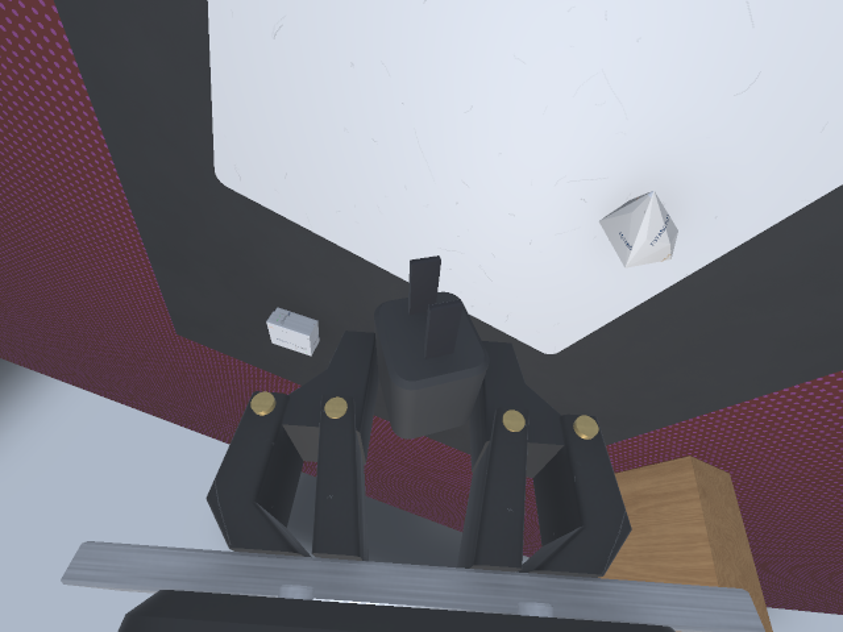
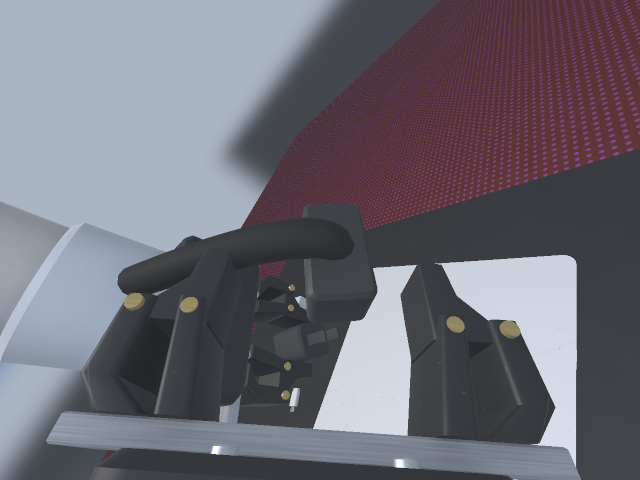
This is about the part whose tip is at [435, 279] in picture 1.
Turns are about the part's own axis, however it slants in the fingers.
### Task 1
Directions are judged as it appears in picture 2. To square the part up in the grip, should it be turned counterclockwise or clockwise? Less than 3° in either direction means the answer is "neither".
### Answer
Clockwise
